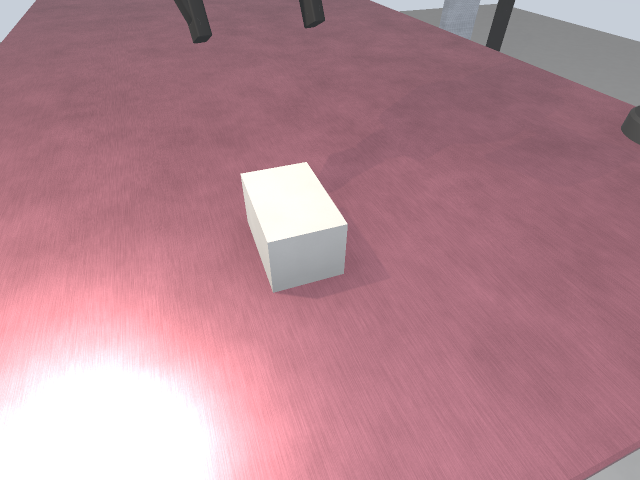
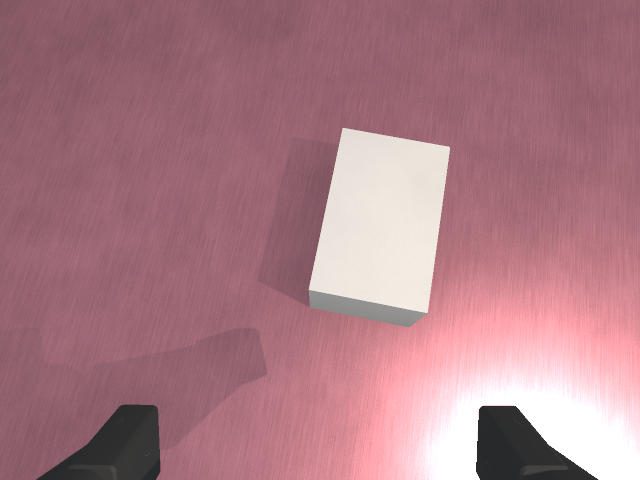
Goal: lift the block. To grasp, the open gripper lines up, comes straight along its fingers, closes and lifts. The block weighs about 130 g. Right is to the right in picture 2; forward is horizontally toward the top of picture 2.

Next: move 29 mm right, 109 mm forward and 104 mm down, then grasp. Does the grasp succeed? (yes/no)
yes
